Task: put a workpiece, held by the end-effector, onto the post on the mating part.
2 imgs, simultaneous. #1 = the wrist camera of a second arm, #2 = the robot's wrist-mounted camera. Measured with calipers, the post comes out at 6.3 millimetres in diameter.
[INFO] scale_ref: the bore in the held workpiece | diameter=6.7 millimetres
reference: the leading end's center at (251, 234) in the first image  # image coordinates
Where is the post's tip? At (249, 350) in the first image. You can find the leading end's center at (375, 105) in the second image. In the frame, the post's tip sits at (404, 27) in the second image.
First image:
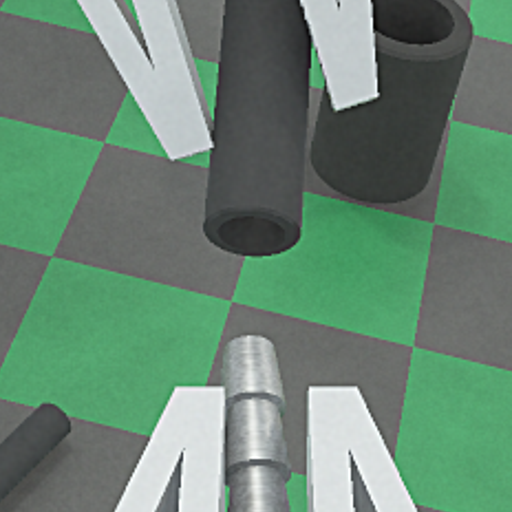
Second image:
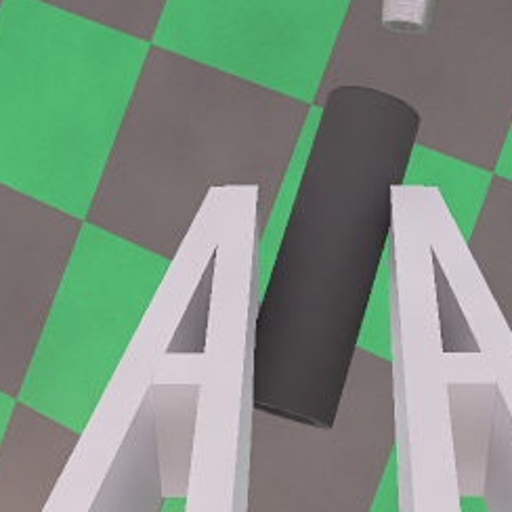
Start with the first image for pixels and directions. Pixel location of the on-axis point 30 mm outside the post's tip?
(235, 123)

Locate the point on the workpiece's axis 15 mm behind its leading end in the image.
(261, 107)

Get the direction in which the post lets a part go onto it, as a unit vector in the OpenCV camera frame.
[0.06, 0.78, -0.62]

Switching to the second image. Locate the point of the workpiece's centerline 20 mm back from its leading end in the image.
(316, 297)

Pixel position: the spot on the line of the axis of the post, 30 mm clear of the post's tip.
(366, 313)

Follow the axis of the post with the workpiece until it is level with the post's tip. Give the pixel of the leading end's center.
(387, 11)

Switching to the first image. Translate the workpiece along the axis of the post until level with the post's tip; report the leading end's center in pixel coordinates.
(257, 316)

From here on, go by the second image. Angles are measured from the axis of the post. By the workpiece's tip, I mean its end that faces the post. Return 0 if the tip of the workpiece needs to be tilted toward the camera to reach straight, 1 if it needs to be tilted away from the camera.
0

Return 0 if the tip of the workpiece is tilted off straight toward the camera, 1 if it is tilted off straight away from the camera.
1

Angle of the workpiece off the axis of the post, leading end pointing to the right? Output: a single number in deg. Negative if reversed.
8.5

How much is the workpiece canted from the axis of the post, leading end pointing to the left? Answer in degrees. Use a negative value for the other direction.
-8.5

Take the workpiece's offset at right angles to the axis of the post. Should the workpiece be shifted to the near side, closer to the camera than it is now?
No

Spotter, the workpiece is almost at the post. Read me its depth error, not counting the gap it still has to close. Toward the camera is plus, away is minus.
+5.3 mm

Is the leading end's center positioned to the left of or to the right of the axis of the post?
Left

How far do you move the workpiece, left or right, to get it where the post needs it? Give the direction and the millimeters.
2.0 mm right
